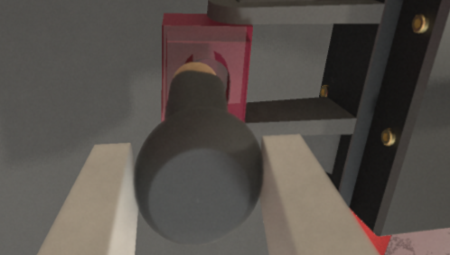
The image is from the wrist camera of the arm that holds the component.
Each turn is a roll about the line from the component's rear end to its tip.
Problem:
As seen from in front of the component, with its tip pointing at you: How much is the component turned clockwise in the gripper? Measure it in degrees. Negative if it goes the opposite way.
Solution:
-14

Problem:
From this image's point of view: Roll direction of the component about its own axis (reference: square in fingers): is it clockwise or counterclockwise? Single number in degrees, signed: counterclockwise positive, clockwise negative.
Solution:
-14

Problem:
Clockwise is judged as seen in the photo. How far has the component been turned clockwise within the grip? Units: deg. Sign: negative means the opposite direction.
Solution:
14
